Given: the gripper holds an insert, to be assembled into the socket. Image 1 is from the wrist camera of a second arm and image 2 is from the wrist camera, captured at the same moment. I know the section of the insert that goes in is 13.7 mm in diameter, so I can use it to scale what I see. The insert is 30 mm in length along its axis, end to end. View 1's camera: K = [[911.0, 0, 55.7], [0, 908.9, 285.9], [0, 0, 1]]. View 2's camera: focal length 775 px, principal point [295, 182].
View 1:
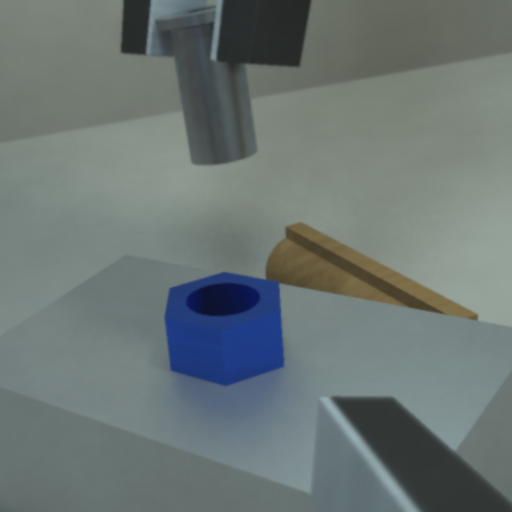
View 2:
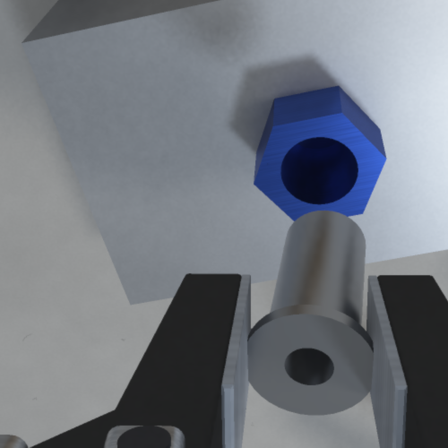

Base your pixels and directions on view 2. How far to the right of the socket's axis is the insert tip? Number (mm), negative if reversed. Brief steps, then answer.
Tip at [325, 244], socket at [319, 171]
Gap along the axis ≈ 31.8 mm
Pushed straight in, it lands at [320, 155]
Its miss has a component of 1.6 px to the right
Scale that way ≈ 4.84 px/mm
Offset = 1.6 / 4.84 = 0.3 mm
Answer: 0.3
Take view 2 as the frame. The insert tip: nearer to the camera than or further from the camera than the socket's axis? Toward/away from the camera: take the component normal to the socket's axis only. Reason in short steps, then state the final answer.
View 2: tip at [325, 244], socket at [319, 171]
View 1: tip at [224, 155], socket at [222, 299]
Let g be the gap along the axis, d the offset away from view 2's camera, and s the offset to the right in view 2
s ≈ 0.3 mm
In view 2 it looks 12.4 mm out along the axis: 0.5 g + 0.87 d = 12.4
In view 1 it looks 29.5 mm out along the axis: 0.89 g - 0.33 d - 0.3 s = 29.5
Solving: g = 31.8 mm, d = -4.0 mm
Answer: nearer
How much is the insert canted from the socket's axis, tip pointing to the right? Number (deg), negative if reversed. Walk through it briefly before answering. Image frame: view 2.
Tip at [325, 244]
20 mm back along its center line: [315, 320]
If it were straight, that would be at [330, 322]
The difference has a component of 14.9 px to the left
At about 6.77 px/mm, that's 14.9 / 6.77 = 2.2 mm
Its rear end leans asin(2.2 / 20) = 6° that way, so its tip points to the right
Answer: 6
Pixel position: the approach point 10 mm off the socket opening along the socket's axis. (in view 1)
[219, 257]
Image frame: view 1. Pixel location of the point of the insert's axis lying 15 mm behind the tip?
[213, 83]
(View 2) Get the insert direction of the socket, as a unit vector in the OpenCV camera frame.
[0.00, -0.51, 0.86]
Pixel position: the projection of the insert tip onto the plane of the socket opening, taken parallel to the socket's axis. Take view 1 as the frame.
[235, 292]
